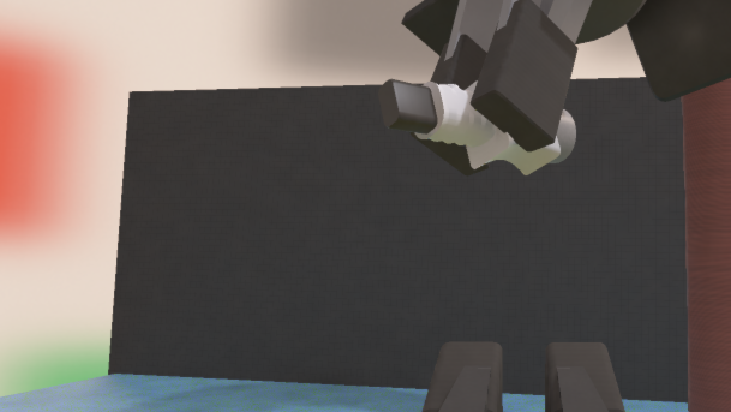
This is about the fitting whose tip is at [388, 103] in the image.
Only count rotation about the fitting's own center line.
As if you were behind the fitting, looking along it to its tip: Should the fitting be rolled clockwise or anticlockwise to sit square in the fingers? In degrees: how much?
10° anticlockwise

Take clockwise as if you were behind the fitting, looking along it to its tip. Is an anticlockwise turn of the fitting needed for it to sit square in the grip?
Yes

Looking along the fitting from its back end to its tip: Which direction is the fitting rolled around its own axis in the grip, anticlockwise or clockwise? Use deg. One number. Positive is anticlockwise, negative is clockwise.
-10

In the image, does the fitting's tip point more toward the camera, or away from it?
Toward
